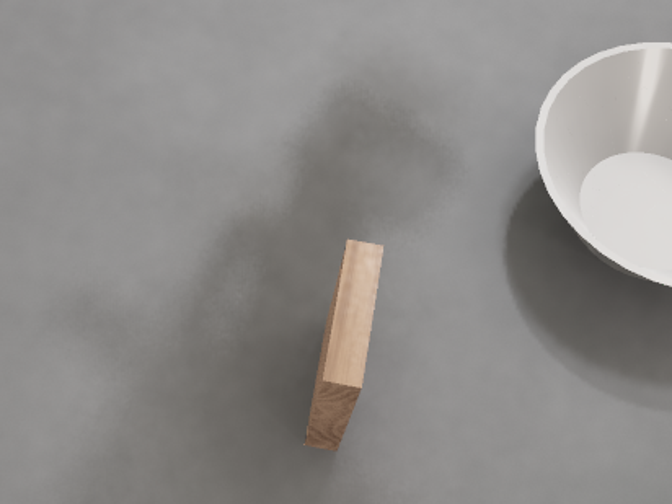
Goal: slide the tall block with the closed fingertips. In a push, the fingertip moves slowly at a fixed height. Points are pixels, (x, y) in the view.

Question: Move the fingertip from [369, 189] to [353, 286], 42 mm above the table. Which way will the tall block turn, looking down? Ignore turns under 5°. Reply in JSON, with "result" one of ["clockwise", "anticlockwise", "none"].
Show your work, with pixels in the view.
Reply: In the view, it goes mostly down.
The center of mass is at [341, 351]. Projected to the push's height, it's at [344, 342].
The push's line passes through the center of mass.
Pushing down, through the center of mass, slides it with almost no turn.
Answer: {"result": "none"}
